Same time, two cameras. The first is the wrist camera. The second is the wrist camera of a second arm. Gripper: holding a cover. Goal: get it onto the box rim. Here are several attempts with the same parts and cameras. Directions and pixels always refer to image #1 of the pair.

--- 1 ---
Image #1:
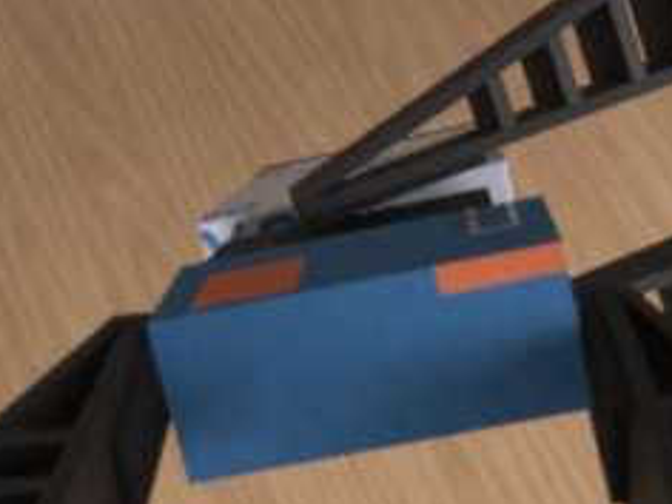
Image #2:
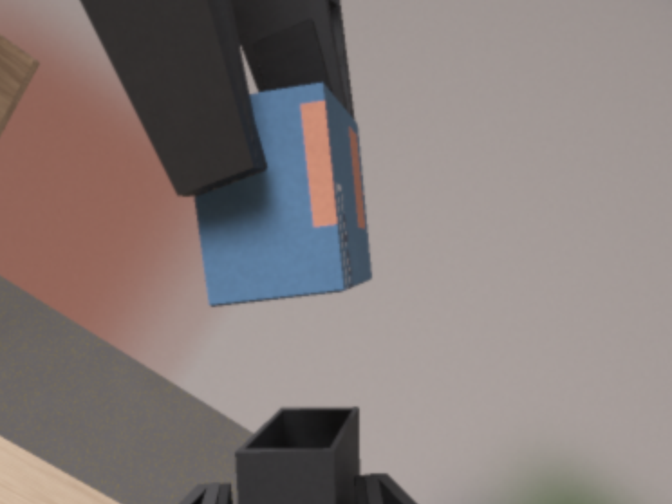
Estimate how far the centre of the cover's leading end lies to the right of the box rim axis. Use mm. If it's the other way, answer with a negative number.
3
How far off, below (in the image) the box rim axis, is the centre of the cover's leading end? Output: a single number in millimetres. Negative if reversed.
-1

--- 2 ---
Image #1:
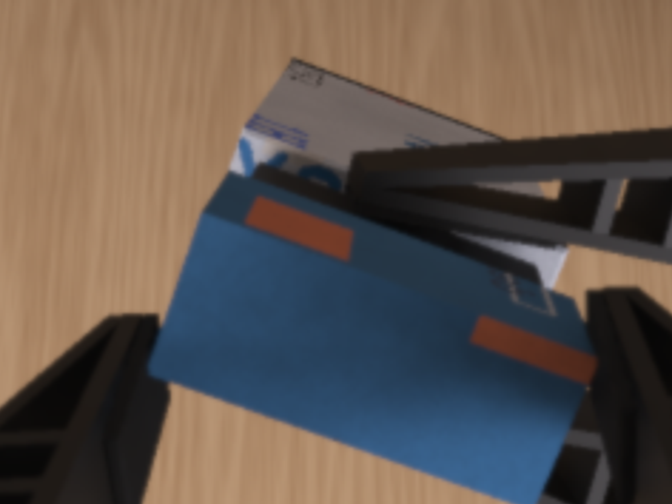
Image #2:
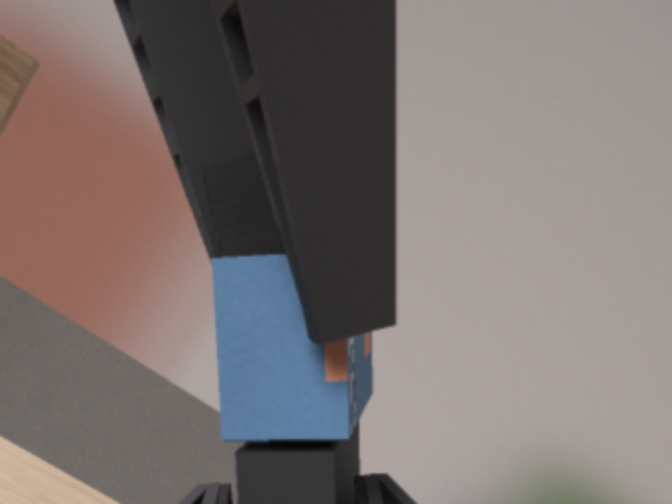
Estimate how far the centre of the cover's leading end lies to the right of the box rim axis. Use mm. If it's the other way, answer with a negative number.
0
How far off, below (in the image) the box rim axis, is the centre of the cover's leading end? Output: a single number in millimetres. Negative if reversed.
0

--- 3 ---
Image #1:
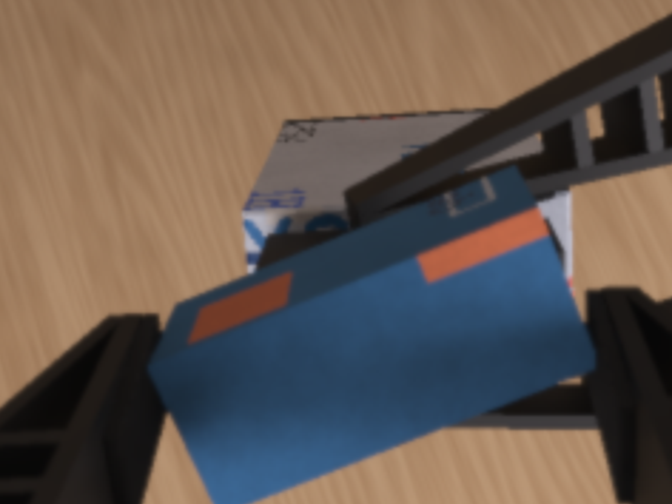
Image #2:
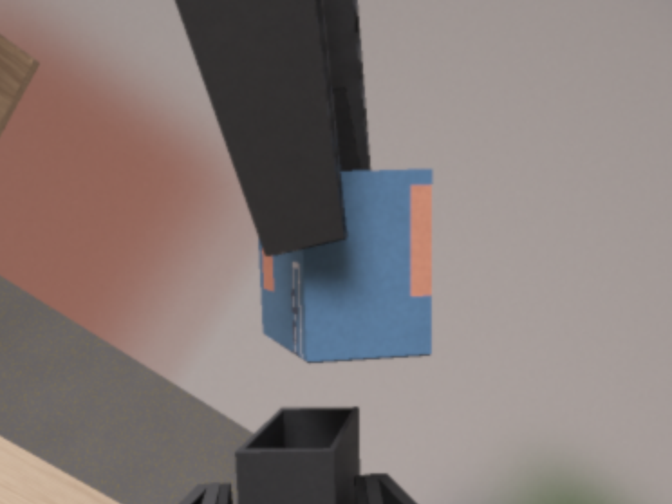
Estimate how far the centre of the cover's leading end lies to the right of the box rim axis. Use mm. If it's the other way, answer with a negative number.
-5
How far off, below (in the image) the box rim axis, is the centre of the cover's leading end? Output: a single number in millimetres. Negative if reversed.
-5

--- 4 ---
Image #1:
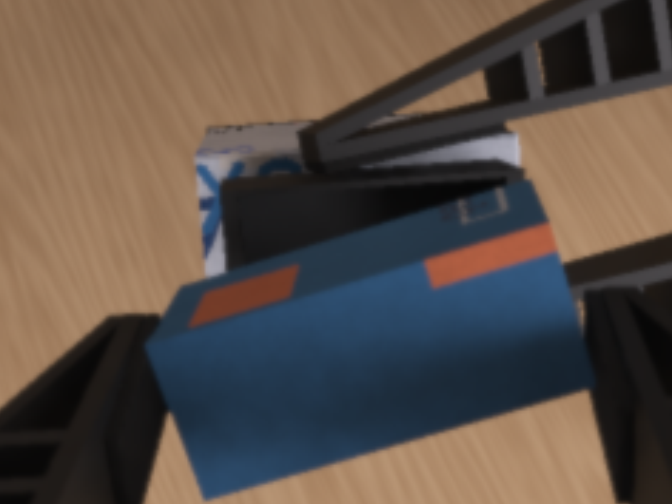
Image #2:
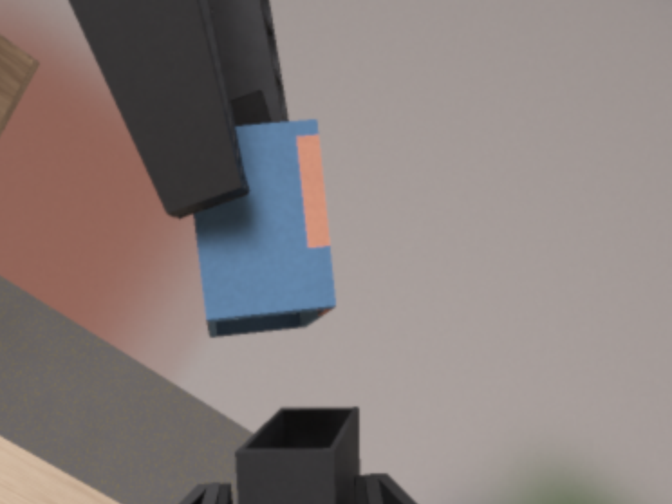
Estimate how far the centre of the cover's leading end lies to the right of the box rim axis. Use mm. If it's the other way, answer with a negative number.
-1
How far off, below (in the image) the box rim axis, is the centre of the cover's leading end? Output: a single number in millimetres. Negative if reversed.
6

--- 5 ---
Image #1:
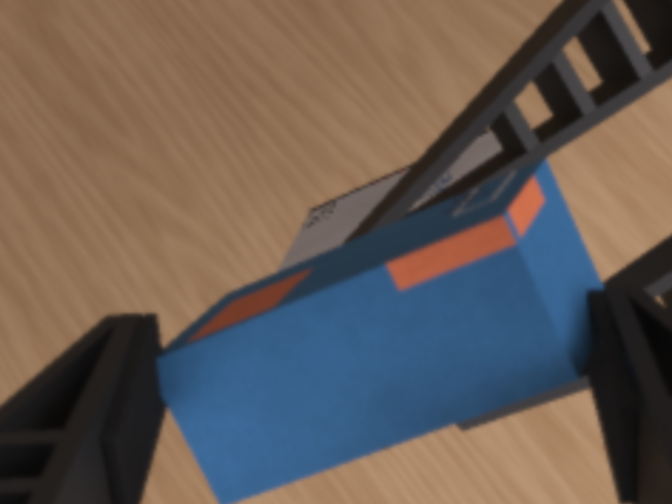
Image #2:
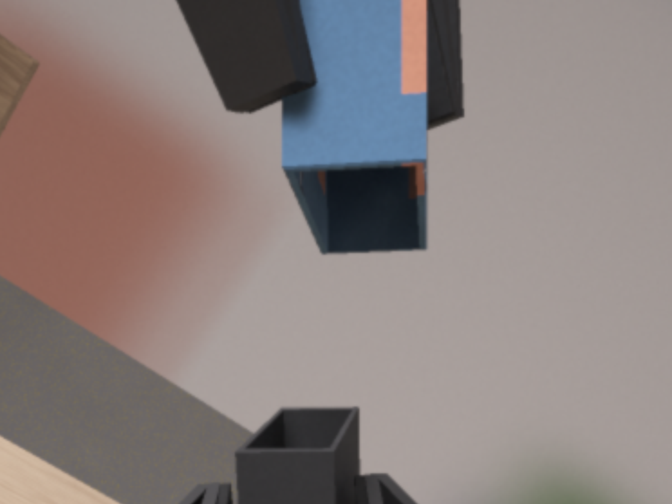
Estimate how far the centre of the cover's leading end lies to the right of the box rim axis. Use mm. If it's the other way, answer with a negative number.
-1
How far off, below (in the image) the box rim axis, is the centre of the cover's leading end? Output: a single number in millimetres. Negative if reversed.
-11

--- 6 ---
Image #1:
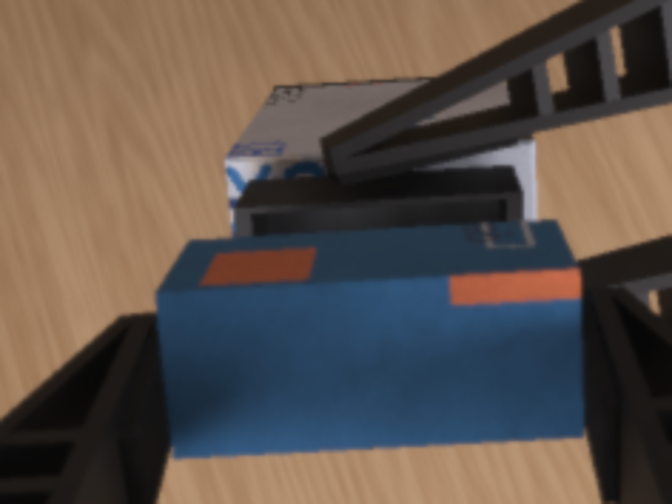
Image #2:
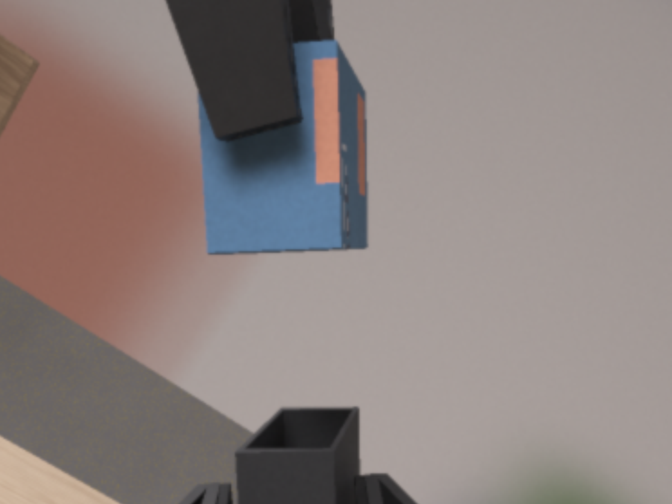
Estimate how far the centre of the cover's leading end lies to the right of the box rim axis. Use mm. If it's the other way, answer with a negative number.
0
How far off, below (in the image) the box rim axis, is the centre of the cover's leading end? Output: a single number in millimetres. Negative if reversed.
0
